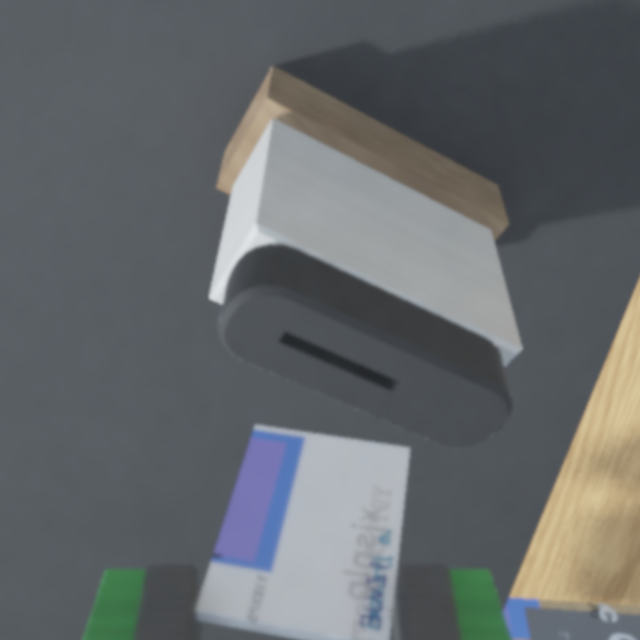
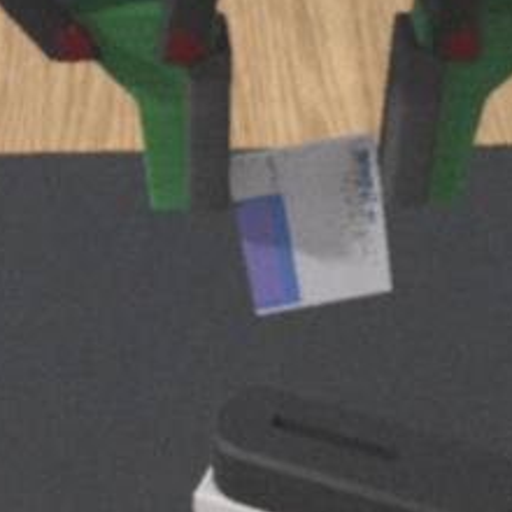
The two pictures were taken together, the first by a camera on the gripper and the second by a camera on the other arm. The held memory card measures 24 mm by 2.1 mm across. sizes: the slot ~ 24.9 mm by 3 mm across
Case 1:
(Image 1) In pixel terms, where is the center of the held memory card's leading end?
(331, 440)
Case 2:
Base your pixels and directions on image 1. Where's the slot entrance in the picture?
(340, 362)
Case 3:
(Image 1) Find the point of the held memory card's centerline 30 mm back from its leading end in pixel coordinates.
(293, 618)
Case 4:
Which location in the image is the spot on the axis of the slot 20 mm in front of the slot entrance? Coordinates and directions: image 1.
(339, 444)
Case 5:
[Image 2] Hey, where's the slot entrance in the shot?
(333, 438)
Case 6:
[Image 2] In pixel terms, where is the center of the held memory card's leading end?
(323, 299)
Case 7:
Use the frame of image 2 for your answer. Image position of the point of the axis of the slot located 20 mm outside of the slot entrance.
(337, 359)
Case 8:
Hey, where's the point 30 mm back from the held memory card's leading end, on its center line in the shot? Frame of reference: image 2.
(300, 157)
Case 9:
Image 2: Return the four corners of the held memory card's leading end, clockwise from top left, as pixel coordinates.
(255, 308), (389, 283), (391, 290), (257, 315)
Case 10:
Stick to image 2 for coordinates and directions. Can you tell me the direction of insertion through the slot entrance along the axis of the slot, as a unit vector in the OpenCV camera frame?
[-0.02, 0.70, 0.71]
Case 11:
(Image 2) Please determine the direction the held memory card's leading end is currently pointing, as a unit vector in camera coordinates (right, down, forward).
[0.13, 0.69, 0.71]
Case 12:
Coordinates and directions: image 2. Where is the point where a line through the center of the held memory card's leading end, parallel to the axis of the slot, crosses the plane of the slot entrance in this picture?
(319, 406)
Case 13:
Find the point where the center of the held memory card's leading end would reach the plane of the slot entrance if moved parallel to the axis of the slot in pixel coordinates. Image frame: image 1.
(333, 327)
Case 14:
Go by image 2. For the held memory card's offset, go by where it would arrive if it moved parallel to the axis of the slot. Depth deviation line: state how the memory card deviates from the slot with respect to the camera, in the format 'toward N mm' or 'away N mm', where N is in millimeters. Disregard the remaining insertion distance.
away 8.3 mm
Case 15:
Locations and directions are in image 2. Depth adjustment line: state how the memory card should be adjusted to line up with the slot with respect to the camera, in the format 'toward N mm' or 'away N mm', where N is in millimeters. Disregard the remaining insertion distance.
toward 8.3 mm
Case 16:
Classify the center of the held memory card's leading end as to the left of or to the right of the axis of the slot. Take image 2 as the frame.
Left
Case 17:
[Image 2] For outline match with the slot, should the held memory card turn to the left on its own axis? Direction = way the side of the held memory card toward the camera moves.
Yes
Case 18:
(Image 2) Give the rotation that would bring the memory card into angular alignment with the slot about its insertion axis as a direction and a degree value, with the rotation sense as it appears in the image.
clockwise 28 deg
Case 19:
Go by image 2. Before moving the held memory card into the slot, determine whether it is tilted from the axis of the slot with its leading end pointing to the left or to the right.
Right
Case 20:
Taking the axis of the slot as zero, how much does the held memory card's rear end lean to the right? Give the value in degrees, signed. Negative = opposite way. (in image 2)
-8
